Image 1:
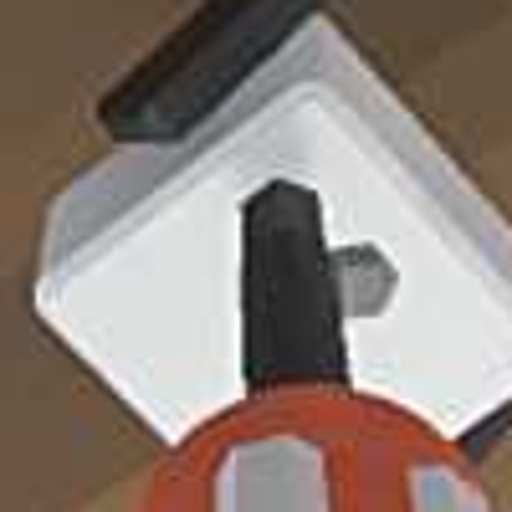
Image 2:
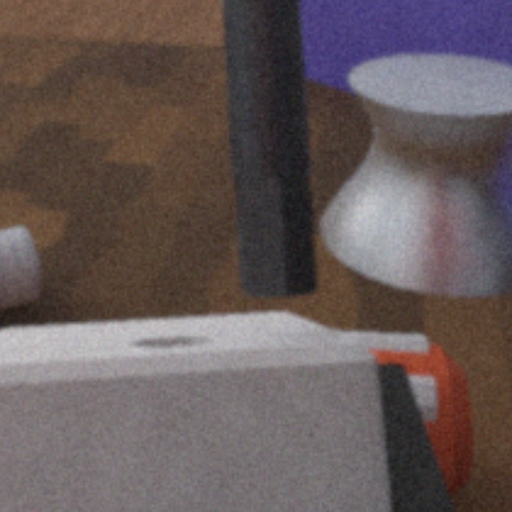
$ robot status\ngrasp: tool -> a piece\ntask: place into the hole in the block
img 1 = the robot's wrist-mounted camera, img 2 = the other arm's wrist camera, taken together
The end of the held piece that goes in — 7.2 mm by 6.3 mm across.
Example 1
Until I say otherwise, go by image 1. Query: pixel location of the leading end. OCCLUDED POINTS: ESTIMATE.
[282, 216]
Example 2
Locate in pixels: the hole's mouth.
[353, 282]
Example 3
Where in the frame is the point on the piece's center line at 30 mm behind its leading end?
[300, 416]
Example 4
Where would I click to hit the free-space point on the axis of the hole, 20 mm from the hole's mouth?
[367, 419]
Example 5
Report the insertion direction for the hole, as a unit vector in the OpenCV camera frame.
[-0.02, -0.34, 0.94]
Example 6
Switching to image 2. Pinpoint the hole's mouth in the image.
[172, 341]
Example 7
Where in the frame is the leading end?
[278, 293]
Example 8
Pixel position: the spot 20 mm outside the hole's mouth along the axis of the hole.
[159, 111]
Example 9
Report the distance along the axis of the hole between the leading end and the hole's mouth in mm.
3 mm
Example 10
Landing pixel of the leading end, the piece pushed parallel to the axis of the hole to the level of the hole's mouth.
[282, 335]
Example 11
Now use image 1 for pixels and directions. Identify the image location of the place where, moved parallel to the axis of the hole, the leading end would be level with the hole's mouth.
[281, 196]
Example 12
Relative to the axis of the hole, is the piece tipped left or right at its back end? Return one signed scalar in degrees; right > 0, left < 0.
1
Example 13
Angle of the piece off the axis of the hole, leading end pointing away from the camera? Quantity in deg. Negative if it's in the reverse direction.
2
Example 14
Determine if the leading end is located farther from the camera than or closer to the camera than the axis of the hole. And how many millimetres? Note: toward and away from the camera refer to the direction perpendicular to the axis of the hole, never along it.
Closer, 8 mm
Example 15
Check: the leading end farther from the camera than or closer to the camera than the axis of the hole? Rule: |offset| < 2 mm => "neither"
Closer
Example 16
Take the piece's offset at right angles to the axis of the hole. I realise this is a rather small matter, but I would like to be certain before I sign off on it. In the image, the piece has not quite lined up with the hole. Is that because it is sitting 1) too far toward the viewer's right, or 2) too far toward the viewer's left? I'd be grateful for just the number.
2
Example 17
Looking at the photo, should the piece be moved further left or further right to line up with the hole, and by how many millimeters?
Further right, 5 mm
